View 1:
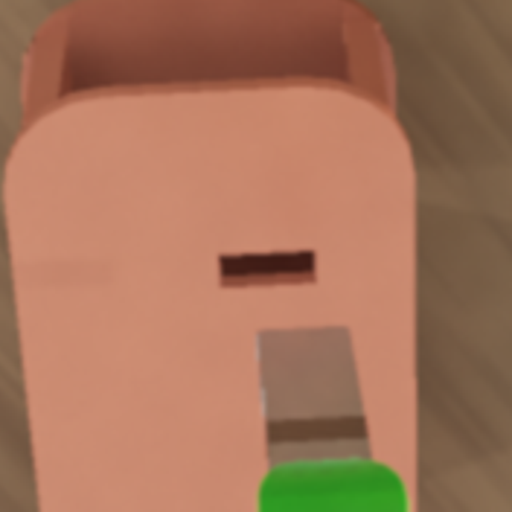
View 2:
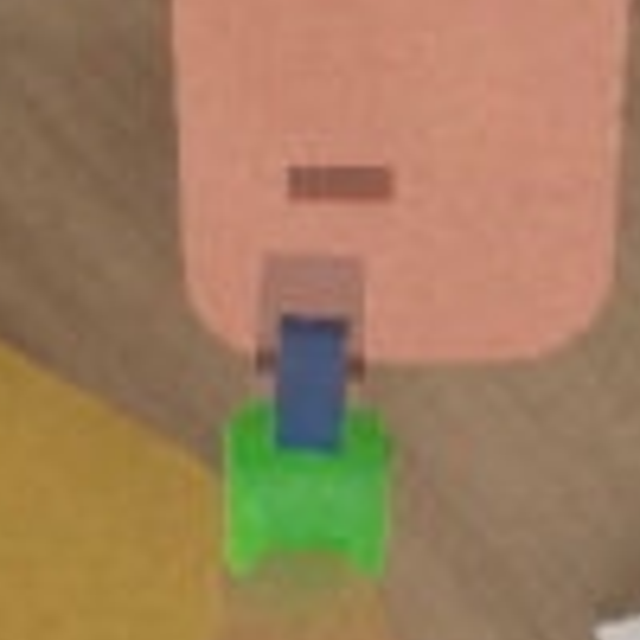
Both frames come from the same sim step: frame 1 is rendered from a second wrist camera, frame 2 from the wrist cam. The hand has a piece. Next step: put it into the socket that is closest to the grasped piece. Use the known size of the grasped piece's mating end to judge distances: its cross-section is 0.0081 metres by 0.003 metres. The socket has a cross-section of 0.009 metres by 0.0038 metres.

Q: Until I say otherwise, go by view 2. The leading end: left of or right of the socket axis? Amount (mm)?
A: Left, 2.7 mm
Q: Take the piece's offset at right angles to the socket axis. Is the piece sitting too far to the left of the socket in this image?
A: Yes
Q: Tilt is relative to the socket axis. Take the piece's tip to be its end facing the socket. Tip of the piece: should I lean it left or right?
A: Left.
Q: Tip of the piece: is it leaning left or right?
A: Right.
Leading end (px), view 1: [302, 340]
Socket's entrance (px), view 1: [267, 269]
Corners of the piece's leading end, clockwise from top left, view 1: [258, 329], [346, 325], [346, 351], [258, 355]
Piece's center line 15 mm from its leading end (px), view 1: [320, 465]
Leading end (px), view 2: [311, 267]
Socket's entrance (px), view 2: [340, 184]
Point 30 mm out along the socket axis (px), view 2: [356, 449]
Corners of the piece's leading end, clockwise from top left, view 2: [264, 251], [360, 255], [359, 283], [263, 278]
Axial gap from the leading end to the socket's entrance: 10.3 mm
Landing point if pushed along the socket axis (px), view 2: [308, 186]
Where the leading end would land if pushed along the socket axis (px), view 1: [296, 266]
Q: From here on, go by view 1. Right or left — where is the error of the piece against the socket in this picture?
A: Right
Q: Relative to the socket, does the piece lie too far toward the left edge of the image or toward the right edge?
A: It lies too far toward the right edge.
